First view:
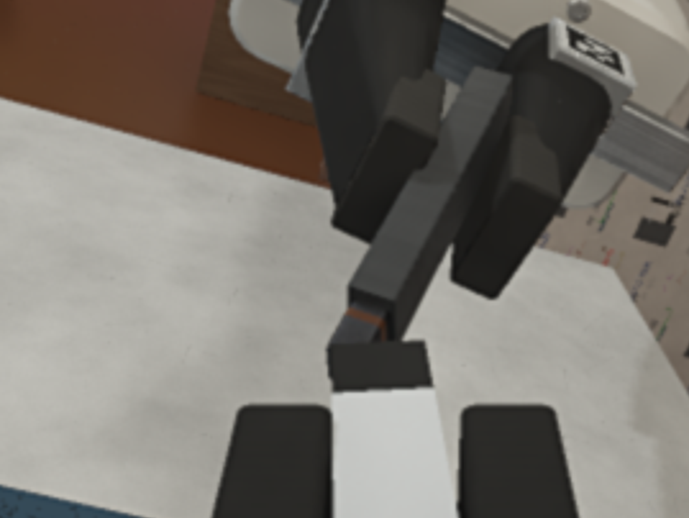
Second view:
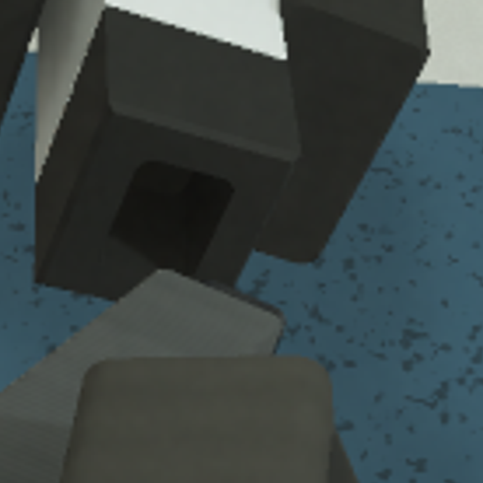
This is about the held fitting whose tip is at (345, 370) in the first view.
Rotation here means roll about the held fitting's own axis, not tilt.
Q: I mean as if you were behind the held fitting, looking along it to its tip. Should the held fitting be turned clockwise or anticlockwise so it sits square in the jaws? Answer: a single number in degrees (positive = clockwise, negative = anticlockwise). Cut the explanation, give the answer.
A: -23
